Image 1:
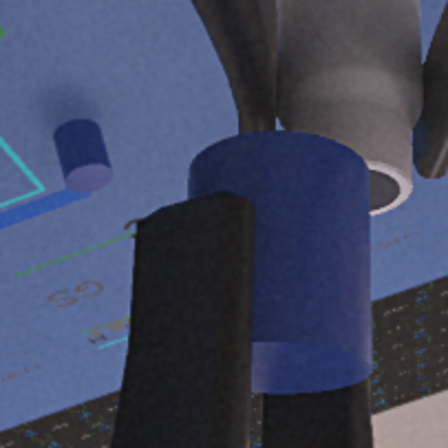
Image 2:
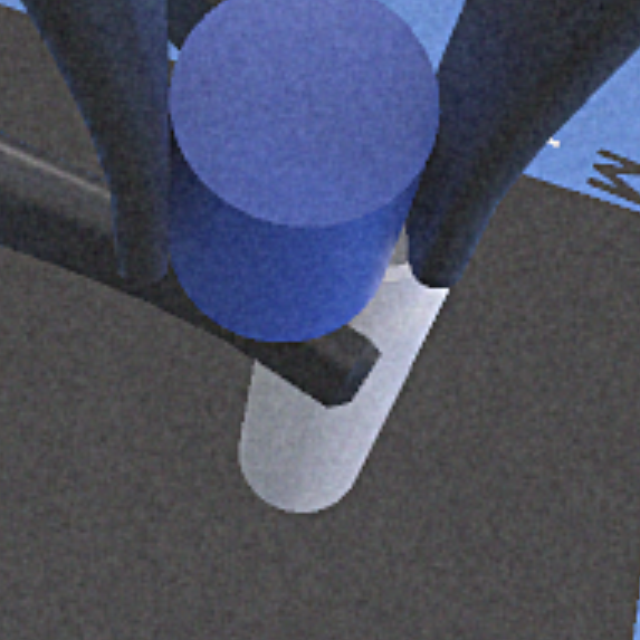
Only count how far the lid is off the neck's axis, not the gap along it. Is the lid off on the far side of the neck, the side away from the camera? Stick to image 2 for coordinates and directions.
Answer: No

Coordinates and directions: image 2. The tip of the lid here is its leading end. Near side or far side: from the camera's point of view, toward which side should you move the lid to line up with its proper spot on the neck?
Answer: Far side

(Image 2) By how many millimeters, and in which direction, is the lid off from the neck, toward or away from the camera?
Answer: 7.7 mm toward the camera

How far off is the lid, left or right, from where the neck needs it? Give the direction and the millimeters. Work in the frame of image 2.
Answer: 10.3 mm left

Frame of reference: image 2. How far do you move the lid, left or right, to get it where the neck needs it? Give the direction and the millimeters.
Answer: 10.3 mm right

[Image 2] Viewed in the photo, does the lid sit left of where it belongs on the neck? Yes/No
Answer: Yes
